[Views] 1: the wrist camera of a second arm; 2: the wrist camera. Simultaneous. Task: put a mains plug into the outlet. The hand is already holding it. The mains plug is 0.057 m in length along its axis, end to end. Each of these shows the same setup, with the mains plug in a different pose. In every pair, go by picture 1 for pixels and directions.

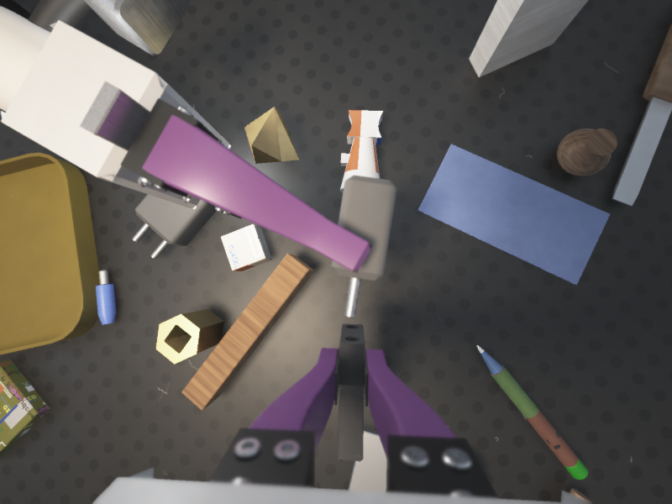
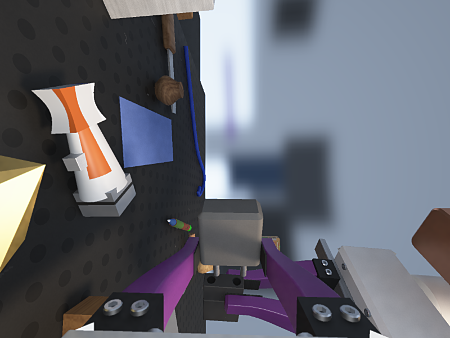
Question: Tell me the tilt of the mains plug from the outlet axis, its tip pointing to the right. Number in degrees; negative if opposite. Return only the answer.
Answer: -8
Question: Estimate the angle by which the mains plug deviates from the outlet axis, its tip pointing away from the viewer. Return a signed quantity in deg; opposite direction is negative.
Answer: -4
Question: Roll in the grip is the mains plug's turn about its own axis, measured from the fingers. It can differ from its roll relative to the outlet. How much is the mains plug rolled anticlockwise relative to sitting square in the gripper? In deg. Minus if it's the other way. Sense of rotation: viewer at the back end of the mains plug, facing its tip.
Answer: 0
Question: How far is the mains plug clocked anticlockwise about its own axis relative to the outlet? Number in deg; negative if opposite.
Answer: 0
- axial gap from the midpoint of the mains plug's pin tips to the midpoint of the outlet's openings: 9.5 mm

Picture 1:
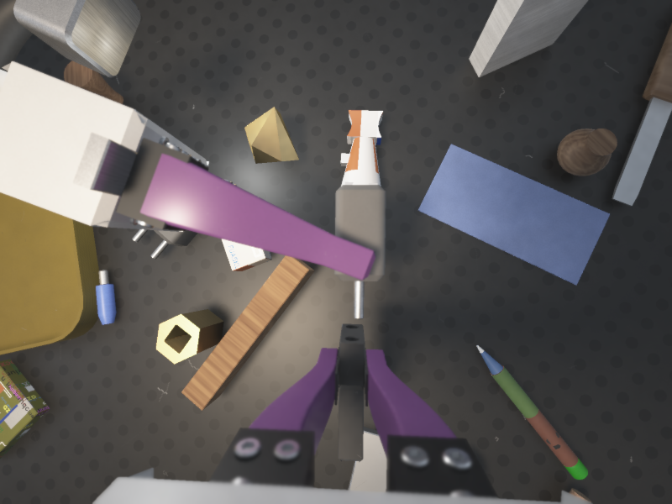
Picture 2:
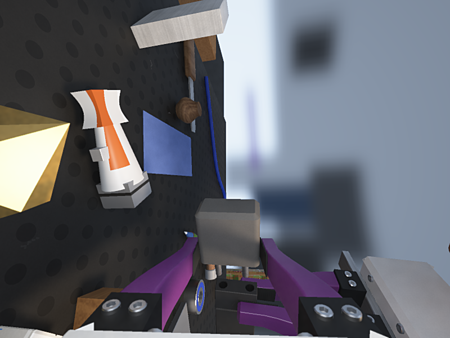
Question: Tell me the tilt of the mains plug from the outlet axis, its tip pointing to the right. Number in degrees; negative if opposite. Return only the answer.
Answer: 0
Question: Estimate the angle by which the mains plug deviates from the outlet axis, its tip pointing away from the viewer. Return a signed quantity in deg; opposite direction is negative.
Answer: -3
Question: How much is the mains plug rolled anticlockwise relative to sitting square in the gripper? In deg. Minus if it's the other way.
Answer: -6
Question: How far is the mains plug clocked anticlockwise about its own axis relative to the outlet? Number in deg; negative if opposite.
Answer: 0
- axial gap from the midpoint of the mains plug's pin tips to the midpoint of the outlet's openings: 7.4 mm

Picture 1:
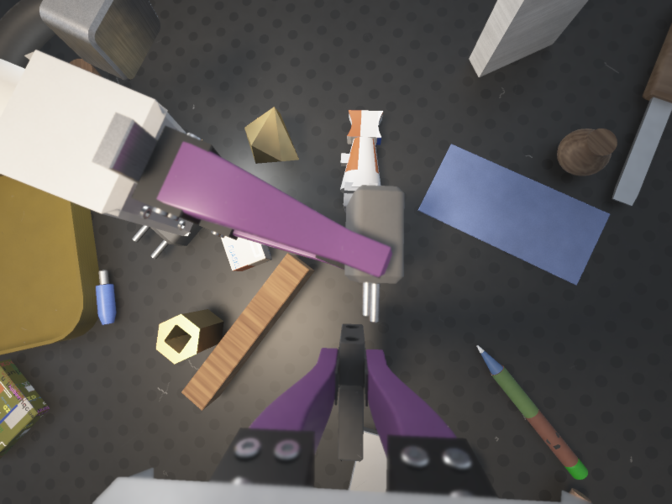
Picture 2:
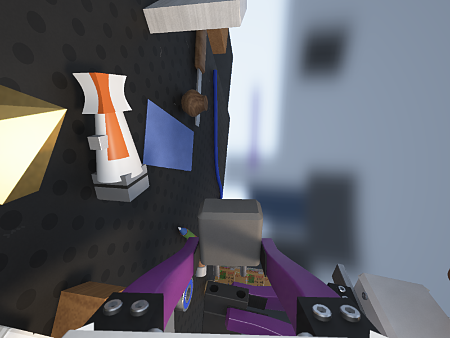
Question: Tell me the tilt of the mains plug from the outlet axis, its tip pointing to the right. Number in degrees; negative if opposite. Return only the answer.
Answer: 0
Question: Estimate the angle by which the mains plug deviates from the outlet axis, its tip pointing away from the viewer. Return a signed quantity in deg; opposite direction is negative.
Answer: -6
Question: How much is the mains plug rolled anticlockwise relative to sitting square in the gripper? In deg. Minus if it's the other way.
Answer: 0
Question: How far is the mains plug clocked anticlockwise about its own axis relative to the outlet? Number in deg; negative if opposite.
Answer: 8
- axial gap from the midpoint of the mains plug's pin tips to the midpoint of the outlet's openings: 6.4 mm

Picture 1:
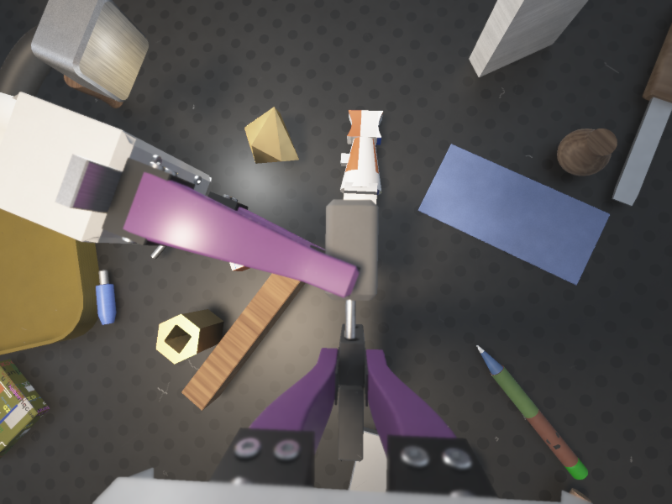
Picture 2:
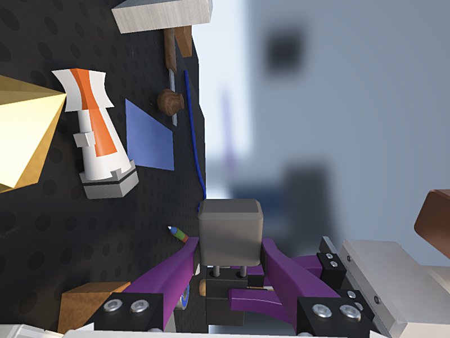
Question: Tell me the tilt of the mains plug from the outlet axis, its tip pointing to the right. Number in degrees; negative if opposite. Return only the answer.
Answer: 0
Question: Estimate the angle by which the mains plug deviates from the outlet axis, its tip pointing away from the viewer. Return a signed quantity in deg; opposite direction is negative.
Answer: -2
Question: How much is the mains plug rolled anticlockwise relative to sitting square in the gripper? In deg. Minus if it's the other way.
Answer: 1
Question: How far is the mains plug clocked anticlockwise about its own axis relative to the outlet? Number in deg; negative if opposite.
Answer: 1
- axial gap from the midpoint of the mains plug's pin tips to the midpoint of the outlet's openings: 0.5 mm

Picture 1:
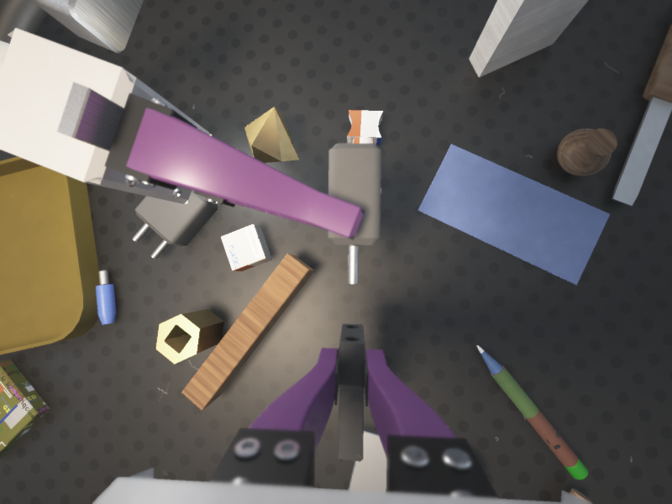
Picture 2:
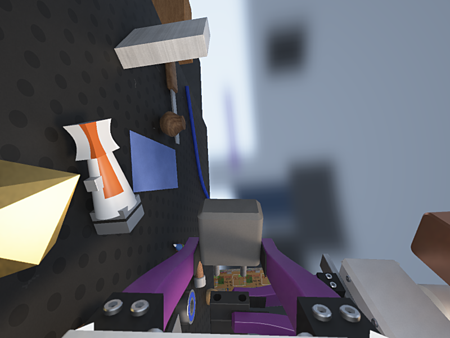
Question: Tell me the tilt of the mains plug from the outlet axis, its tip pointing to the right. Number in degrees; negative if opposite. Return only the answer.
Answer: 0
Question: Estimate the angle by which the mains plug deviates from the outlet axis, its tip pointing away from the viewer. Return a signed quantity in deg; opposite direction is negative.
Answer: 0
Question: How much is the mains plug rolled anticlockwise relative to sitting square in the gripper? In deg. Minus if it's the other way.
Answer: 0
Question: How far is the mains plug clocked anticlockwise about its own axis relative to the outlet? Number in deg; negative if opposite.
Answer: 0
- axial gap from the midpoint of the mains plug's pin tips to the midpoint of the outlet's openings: 23.3 mm

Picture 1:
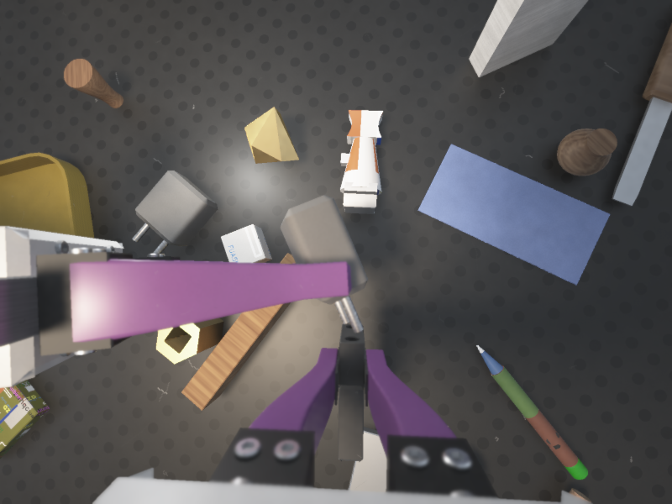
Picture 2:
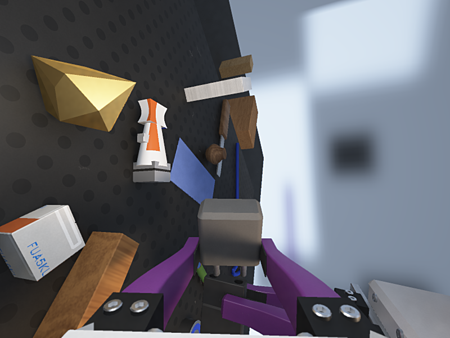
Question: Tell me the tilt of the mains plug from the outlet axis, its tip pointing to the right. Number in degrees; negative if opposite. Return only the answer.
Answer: 24
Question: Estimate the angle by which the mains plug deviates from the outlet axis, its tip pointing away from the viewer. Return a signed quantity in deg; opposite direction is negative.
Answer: 3
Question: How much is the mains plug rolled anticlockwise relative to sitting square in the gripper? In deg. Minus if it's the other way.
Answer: 0
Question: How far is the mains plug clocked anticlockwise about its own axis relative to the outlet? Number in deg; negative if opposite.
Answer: 17
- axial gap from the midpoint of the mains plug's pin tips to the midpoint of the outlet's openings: 3.3 mm
